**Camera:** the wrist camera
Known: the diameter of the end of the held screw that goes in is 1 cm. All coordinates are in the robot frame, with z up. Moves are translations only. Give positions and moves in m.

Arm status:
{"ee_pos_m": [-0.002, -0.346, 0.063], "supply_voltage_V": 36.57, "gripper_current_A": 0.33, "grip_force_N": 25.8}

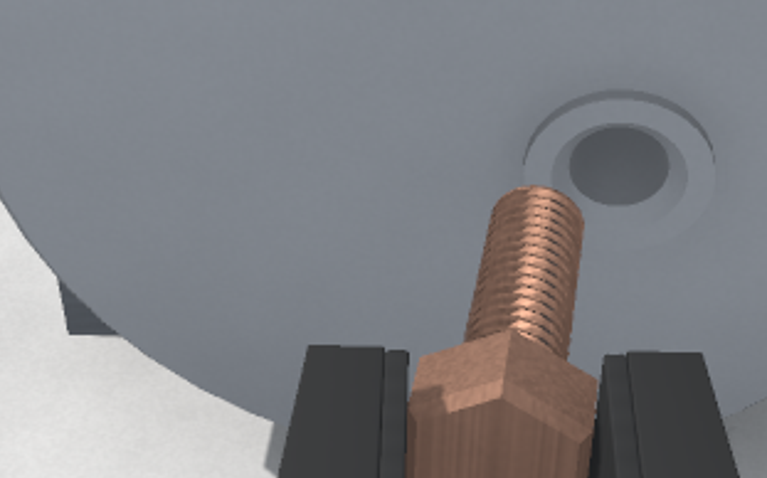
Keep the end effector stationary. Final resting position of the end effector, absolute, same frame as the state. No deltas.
[-0.002, -0.346, 0.063]
